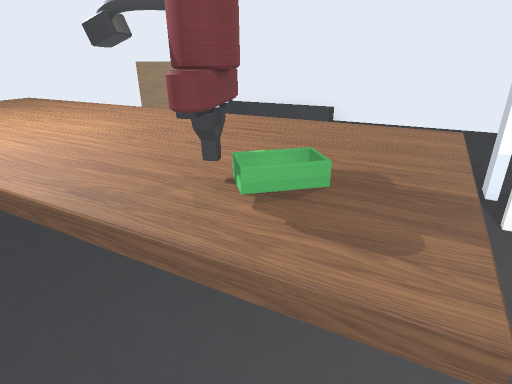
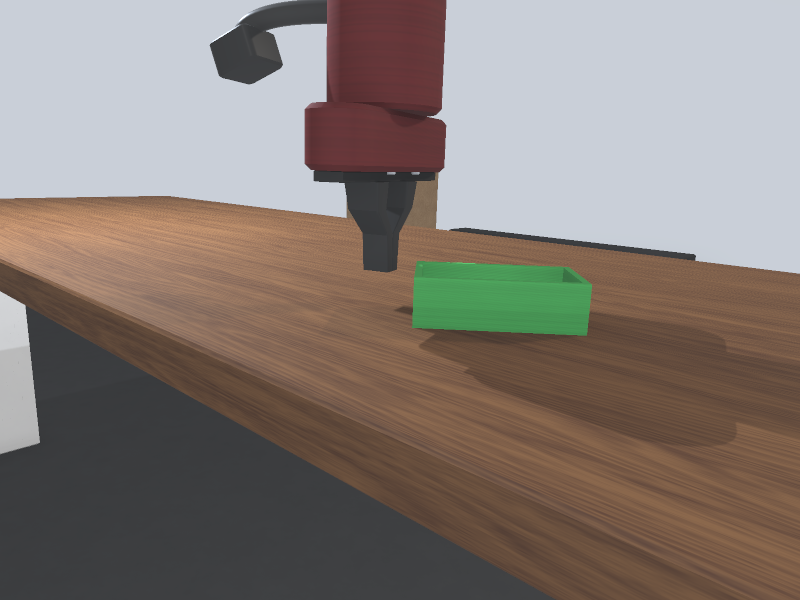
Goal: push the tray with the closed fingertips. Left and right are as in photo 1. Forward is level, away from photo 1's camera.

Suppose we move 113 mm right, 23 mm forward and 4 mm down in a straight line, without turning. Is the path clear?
No.
